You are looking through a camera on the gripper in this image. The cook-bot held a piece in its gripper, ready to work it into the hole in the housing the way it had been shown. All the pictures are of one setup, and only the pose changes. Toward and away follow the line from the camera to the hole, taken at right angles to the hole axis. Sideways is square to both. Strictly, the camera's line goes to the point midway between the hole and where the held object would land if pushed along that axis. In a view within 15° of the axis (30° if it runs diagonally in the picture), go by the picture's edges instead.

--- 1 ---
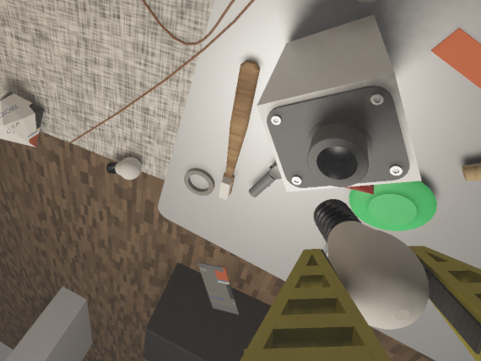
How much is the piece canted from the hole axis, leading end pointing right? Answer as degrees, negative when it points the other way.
-26
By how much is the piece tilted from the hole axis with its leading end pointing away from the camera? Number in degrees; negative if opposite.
5

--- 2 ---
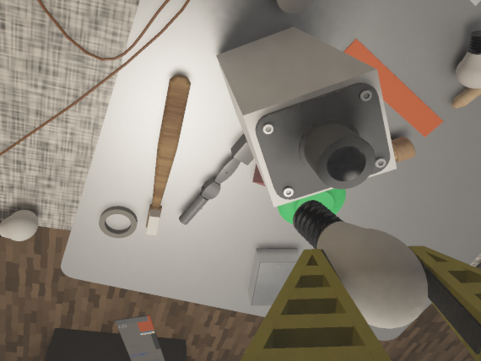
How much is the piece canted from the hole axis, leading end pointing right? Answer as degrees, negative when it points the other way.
-14
